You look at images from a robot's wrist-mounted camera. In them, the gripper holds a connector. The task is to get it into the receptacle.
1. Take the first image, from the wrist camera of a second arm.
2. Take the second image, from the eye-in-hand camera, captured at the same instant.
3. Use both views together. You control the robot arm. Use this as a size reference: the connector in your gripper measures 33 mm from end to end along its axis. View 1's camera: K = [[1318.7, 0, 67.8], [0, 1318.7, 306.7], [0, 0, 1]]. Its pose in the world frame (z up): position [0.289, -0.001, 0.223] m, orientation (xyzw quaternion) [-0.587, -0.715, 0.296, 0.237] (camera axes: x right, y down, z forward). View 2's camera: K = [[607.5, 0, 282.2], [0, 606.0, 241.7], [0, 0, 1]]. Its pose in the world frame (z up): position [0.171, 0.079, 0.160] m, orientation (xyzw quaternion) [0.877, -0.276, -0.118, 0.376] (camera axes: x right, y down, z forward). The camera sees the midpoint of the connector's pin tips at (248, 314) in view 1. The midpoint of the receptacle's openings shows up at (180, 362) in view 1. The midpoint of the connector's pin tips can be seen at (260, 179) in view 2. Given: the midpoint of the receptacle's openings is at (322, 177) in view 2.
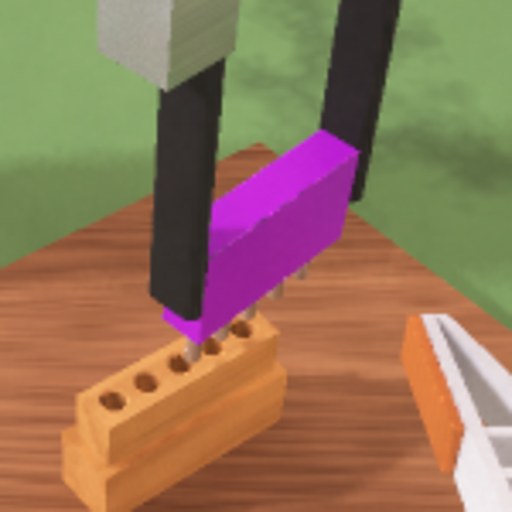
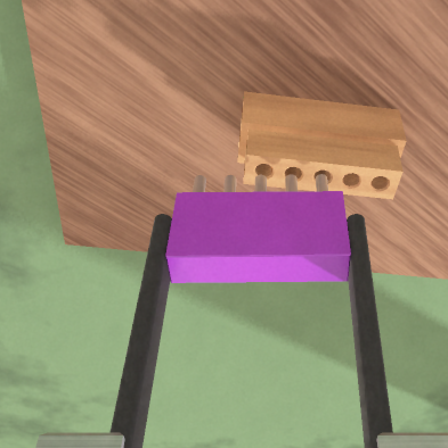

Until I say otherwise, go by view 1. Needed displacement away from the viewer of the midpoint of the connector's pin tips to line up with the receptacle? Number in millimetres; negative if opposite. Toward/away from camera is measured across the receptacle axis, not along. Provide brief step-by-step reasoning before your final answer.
View 1: leading end at (248, 314), receptacle at (180, 362)
View 2: leading end at (260, 179), receptacle at (322, 177)
Let g be the gap along the axis, d the offset away from view 1's camera, and s the offset to the right in view 1
s ≈ 12.0 mm
In view 1 it looks 10.6 mm out along the axis: 0.67 g + 0.74 d - 0.03 s = 10.6
In view 2 it looks -16.2 mm across the axis (right is positive): -0.85 d - 0.53 s = -16.2
Solving: g = 3.6 mm, d = 11.6 mm
=> -11.6
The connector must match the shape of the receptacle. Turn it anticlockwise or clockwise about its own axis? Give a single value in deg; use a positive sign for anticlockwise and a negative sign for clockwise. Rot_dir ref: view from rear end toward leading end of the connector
-8
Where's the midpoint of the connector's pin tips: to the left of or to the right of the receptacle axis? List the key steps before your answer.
Leading end at (248, 314), receptacle at (180, 362)
Gap along the axis ≈ 3.5 mm
Pushed straight in, it lands at (246, 326)
Its miss has a component of 62.0 px to the right
Scale that way ≈ 5.15 px/mm
Offset = 62.0 / 5.15 = 12.0 mm
=> Right
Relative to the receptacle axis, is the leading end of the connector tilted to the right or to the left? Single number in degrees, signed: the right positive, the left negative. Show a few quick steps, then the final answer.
Leading end at (248, 314)
30 mm back along its center line: (266, 201)
If it were straight, that would be at (263, 197)
The difference has a component of 3.4 px to the right
At about 5.62 px/mm, that's 3.4 / 5.62 = 0.6 mm
Its rear end leans asin(0.6 / 30) = 1° that way, so its leading end points to the left
=> -1
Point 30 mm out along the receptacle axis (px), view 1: (189, 248)
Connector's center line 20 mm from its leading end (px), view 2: (259, 231)
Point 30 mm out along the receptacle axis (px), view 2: (328, 259)
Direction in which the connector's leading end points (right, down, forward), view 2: [-0.01, -0.70, 0.71]
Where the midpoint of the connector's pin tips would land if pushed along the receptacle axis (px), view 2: (261, 170)
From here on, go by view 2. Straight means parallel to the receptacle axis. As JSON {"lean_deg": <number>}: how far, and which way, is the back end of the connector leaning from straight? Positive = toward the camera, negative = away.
{"lean_deg": 2}
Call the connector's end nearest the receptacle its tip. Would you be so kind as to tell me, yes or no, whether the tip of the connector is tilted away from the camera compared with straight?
Yes
